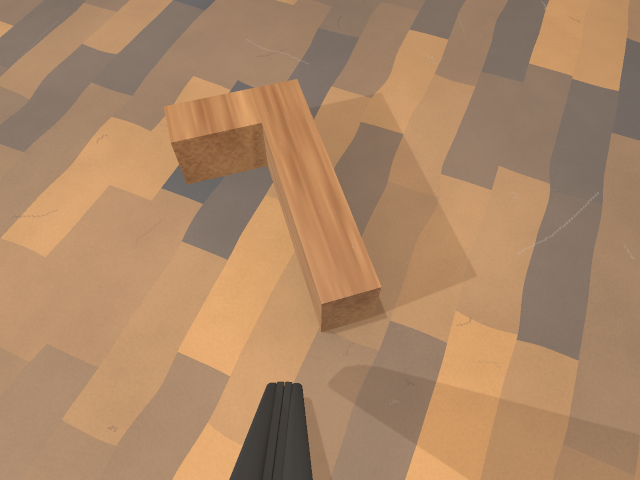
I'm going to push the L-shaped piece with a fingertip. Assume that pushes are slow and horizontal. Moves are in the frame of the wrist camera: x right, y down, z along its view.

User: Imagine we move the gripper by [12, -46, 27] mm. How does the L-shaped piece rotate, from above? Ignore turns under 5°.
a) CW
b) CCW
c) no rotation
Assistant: b

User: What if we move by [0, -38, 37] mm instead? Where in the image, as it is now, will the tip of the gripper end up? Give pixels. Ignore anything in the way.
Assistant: [293, 257]

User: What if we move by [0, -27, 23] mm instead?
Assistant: [289, 289]
